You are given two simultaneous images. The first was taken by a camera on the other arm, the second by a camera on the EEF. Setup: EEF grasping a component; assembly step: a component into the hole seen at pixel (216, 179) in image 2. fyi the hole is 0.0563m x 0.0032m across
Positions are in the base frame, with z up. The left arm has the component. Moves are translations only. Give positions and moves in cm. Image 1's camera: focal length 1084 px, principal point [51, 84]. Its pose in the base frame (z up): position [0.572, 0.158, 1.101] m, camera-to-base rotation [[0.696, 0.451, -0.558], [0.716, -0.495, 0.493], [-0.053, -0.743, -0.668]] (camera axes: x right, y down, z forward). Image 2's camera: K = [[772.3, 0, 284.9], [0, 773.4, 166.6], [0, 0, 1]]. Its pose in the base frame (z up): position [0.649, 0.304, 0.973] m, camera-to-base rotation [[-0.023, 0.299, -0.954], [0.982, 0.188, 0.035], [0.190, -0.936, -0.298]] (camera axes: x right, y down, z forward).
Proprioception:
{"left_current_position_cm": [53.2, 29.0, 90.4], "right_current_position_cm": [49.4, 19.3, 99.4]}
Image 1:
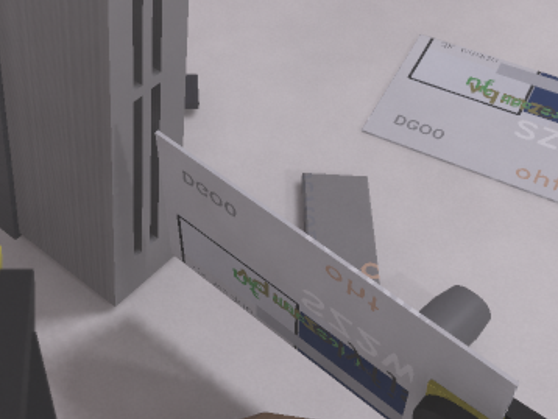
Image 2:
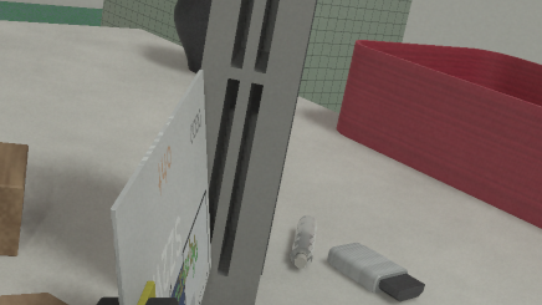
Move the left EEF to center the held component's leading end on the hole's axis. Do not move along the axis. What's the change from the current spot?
[0.0, 0.2, -0.5]
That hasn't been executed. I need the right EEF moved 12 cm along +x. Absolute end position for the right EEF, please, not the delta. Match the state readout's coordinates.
[61.4, 19.3, 99.4]
